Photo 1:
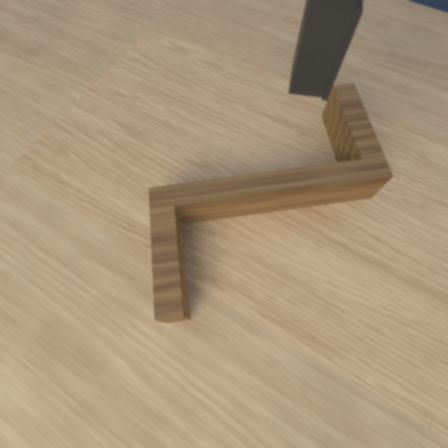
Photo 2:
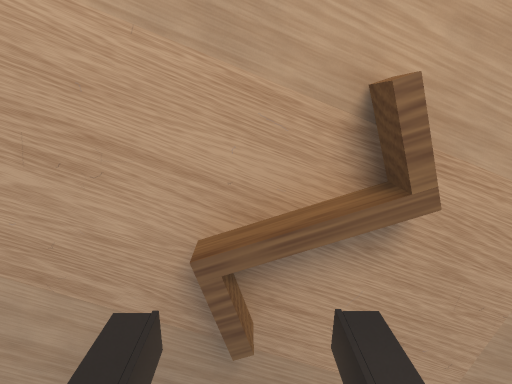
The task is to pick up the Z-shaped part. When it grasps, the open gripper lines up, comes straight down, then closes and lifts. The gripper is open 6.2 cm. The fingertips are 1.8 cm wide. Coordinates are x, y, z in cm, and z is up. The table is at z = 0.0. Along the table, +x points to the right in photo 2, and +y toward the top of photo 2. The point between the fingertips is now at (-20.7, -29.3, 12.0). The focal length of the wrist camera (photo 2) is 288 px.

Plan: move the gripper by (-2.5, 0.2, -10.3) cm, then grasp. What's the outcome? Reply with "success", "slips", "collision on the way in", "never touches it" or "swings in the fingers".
collision on the way in

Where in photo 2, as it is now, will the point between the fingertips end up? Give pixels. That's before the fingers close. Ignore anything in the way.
(211, 218)

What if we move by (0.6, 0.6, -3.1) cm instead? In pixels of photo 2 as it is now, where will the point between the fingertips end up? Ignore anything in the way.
(259, 268)

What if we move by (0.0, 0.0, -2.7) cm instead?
(247, 285)
